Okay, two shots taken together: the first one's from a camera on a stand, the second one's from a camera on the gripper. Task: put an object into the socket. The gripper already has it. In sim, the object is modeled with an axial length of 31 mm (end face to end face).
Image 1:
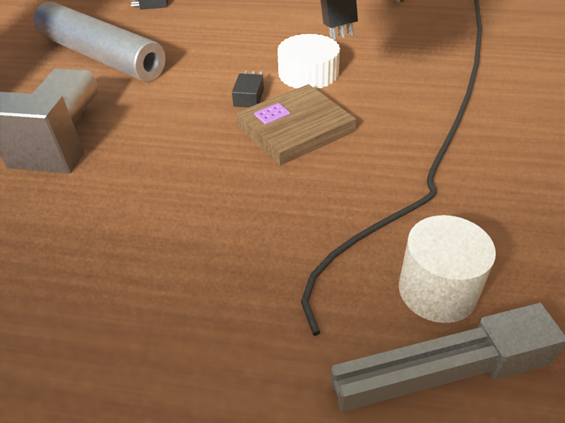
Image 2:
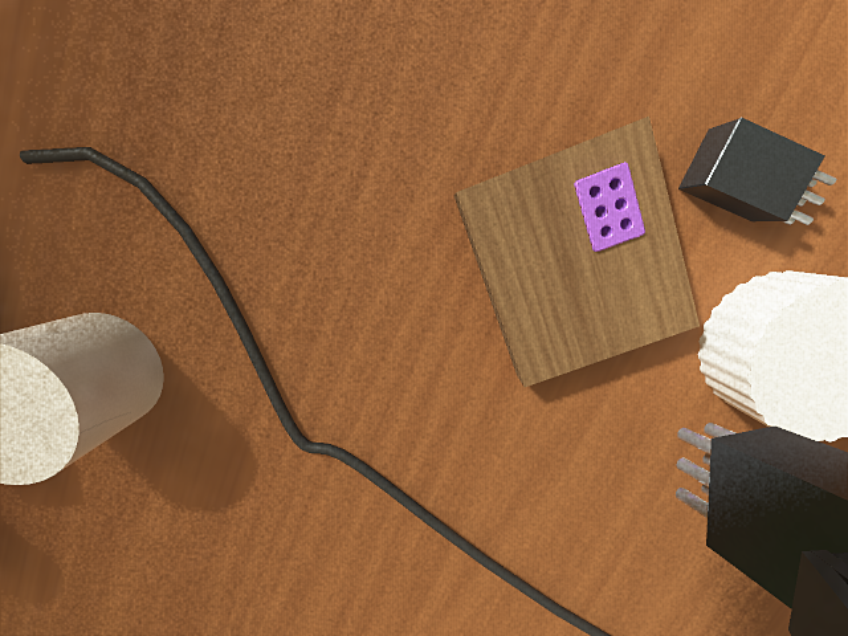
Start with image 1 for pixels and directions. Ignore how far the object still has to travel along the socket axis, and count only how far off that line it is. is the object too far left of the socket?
no

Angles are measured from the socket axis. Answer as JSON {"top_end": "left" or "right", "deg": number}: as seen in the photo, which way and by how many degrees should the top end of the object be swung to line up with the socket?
{"top_end": "right", "deg": 7.9}

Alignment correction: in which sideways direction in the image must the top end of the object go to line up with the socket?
Right

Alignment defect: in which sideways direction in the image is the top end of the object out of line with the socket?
Left

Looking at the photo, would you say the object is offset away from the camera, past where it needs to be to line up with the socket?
Yes

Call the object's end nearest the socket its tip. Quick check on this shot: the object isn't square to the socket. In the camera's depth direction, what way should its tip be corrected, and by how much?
Away from the camera, 12.0°

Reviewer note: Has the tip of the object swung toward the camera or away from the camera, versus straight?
The tip has swung 12.0° toward the camera.

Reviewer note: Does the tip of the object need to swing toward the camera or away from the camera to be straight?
The tip needs to swing 12.0° away from the camera.
